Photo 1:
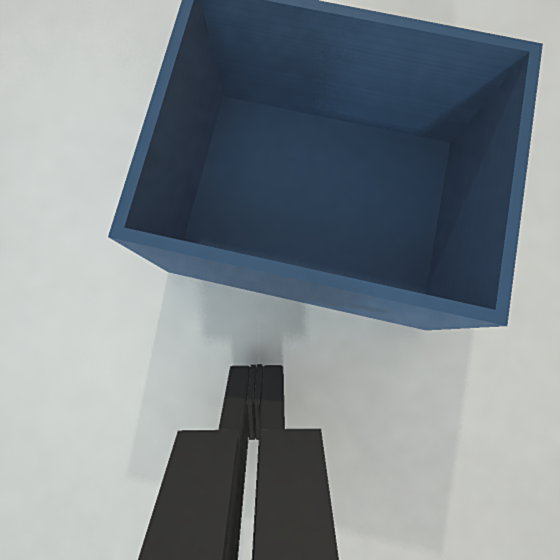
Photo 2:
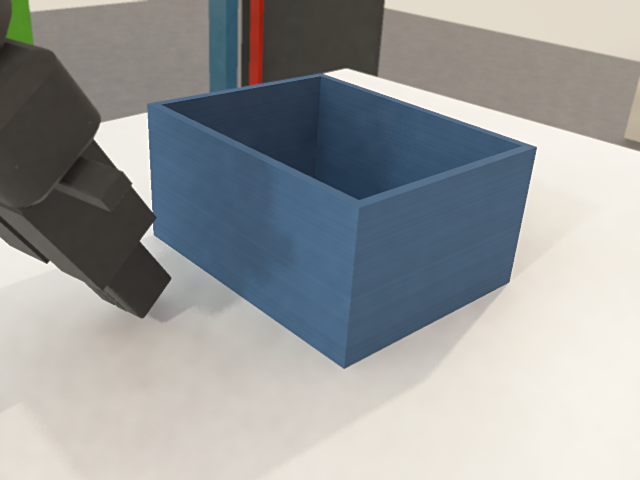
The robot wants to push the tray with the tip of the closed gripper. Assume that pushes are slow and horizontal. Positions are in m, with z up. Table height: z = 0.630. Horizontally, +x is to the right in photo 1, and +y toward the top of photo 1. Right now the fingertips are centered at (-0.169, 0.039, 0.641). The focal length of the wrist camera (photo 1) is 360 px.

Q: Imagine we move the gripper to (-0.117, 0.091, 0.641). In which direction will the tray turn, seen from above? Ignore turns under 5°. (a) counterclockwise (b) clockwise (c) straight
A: a
